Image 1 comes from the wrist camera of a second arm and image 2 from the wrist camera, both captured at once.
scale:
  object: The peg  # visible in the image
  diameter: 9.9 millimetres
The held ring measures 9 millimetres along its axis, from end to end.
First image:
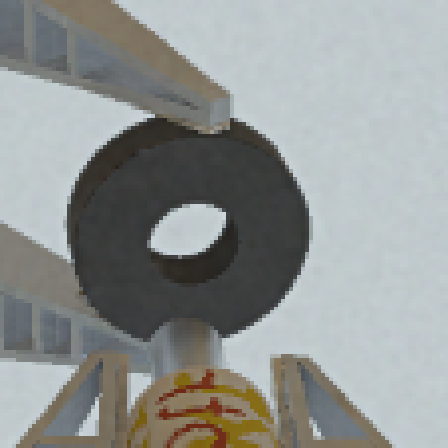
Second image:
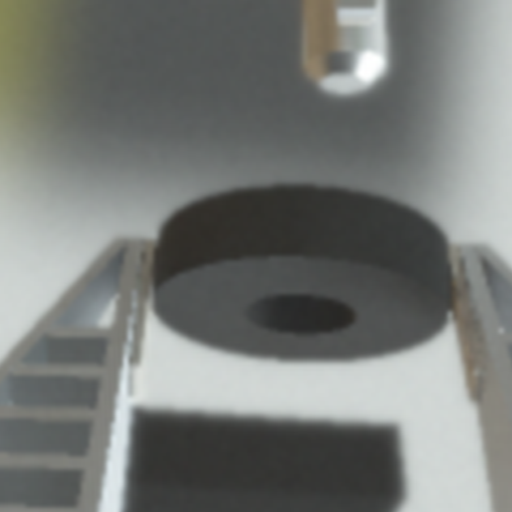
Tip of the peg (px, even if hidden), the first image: [183, 343]
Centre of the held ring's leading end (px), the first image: [194, 245]
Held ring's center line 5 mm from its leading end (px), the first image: [187, 229]
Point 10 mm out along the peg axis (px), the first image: [177, 307]
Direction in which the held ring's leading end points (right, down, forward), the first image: [0.15, 0.53, -0.83]
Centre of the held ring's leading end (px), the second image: [303, 246]
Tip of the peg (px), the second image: [345, 83]
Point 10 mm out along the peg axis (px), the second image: [346, 162]
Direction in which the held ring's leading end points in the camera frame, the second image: [0.07, -0.90, 0.42]
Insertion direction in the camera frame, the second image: [0.02, -0.94, 0.33]
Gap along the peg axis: 19.4 mm
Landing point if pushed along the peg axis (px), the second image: [302, 93]
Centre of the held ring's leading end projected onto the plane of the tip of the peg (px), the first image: [208, 310]

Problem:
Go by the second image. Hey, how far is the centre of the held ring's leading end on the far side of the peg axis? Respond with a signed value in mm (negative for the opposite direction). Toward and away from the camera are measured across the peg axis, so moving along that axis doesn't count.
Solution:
2.8

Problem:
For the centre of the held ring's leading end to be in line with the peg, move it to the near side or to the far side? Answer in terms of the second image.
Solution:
Near side

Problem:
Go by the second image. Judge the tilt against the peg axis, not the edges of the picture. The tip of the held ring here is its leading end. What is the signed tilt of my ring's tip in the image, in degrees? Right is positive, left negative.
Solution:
2.3°

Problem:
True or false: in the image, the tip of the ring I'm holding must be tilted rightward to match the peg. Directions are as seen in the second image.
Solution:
False

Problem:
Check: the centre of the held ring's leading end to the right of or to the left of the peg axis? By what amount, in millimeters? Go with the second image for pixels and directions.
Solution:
Left, 5.1 mm

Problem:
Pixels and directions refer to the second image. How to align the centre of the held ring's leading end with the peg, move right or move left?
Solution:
Right

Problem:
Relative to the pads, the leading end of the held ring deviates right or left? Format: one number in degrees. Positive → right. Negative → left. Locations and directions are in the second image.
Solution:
2.2

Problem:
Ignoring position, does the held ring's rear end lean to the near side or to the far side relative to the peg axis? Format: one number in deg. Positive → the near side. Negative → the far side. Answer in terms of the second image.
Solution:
5.8

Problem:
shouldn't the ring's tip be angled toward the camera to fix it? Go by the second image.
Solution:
yes
